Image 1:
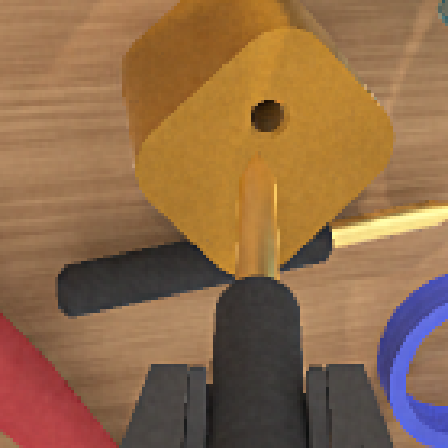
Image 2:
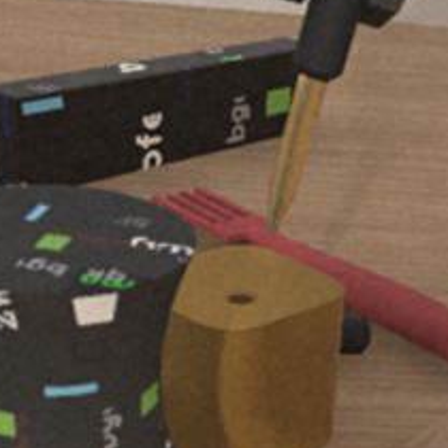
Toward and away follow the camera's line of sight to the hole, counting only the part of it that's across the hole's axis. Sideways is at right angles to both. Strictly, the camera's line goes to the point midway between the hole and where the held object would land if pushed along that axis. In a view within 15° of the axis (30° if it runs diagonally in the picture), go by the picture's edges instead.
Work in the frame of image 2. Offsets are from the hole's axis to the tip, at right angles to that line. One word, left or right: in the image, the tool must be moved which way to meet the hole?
left
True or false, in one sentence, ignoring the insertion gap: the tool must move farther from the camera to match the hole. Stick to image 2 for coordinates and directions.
True, it must move farther from the camera.
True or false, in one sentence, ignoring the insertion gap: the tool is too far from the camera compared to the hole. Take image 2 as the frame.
False, it is not too far from the camera.
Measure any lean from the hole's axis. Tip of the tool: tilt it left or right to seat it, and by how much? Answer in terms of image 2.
Right by 12.4°
